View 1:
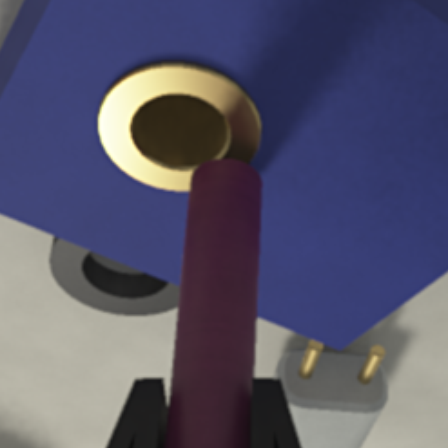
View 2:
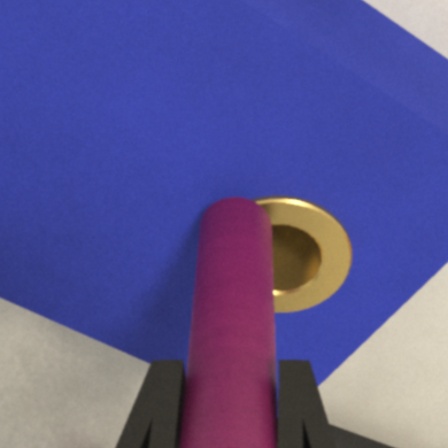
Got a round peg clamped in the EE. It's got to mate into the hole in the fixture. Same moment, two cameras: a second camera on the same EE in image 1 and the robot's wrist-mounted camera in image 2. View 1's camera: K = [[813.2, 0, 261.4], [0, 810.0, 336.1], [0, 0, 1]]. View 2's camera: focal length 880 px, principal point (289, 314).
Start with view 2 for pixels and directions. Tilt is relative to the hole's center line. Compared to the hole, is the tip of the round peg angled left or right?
Left.

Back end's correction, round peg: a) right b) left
b

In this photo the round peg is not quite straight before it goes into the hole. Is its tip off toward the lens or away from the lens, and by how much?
Away from the lens, 6°

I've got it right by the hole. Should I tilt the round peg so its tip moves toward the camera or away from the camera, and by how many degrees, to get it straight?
Tip toward the camera, 6°

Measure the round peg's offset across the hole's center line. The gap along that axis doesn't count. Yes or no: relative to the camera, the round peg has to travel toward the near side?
No

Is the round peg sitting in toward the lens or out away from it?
in

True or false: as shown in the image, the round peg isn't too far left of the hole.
False
